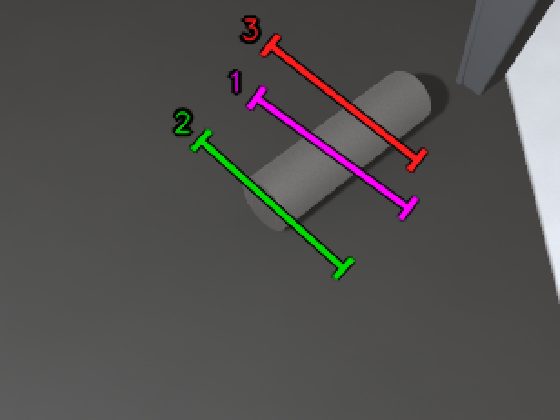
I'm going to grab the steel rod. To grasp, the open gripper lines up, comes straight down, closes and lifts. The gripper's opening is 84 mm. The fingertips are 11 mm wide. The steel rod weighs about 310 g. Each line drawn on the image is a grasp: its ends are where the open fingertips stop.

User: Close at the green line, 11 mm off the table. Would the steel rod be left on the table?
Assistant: No.
